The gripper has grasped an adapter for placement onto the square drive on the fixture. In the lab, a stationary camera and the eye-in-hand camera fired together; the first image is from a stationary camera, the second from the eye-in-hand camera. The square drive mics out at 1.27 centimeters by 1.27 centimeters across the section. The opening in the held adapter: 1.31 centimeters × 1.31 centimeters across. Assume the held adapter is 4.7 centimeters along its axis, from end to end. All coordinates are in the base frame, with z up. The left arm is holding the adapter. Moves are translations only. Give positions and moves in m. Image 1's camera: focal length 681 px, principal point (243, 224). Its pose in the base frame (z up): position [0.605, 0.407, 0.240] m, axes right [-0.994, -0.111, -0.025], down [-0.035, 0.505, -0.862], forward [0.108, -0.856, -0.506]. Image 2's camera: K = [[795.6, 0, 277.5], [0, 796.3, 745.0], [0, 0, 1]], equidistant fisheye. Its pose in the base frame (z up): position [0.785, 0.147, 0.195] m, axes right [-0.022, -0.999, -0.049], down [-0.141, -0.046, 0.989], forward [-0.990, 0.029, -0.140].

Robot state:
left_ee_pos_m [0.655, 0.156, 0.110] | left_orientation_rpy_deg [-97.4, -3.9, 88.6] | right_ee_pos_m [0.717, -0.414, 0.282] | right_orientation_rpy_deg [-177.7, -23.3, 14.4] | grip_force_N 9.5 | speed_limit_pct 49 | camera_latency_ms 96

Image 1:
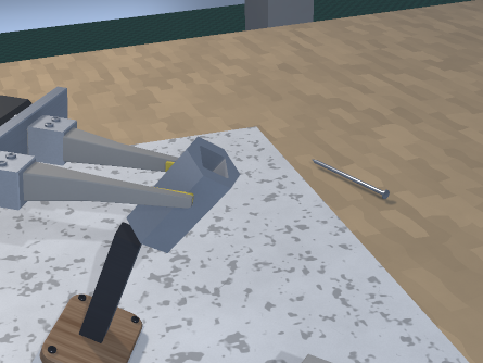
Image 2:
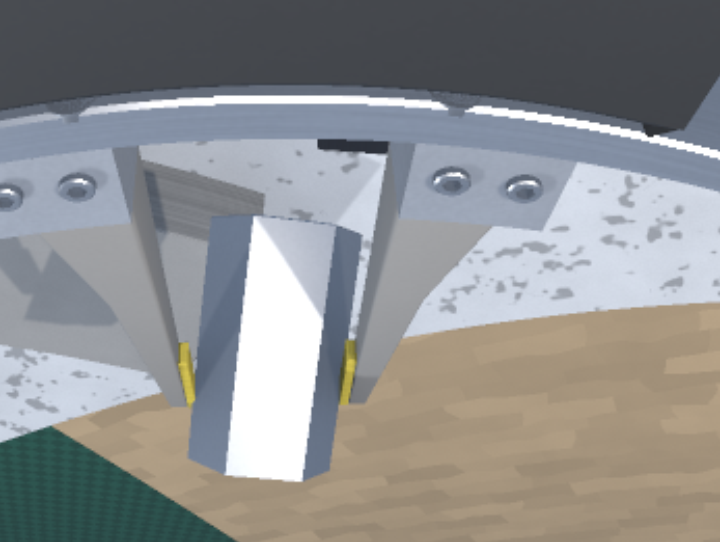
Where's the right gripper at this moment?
[0.717, -0.414, 0.282]
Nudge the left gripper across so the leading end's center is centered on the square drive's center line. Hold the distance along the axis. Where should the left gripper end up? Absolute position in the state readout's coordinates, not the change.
[0.663, 0.145, 0.114]
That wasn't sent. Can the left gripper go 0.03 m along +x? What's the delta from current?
[0.030, 0.000, 0.000]
